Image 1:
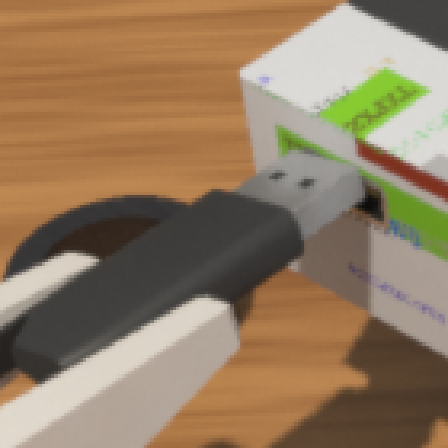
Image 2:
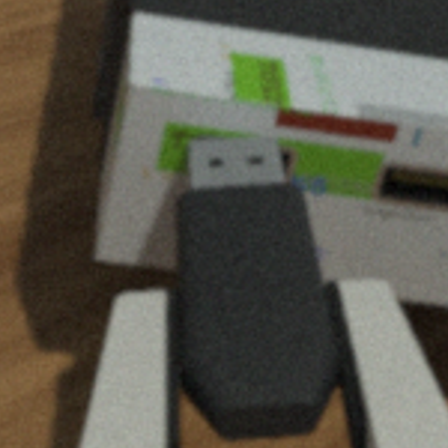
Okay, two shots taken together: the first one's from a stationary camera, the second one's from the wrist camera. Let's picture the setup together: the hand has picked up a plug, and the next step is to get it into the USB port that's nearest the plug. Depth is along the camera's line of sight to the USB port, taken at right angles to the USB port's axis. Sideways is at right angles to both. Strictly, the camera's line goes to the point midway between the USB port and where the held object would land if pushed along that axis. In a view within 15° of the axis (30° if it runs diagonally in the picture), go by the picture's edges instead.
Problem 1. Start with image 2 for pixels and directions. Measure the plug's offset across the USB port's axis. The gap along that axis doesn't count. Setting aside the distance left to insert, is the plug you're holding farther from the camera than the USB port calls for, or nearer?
Nearer

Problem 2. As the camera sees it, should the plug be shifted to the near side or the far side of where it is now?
the far side

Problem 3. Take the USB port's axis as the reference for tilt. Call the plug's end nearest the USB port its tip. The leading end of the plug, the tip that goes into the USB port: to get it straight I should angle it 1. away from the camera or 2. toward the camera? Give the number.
2

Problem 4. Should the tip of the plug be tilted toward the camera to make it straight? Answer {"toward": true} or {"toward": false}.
{"toward": true}

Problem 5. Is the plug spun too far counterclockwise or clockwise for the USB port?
Counterclockwise

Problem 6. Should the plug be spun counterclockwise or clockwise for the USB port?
Clockwise

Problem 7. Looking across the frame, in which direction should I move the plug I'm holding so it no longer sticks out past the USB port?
To the right.

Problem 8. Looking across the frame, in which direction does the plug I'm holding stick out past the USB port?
To the left.

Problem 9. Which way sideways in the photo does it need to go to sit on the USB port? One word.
right
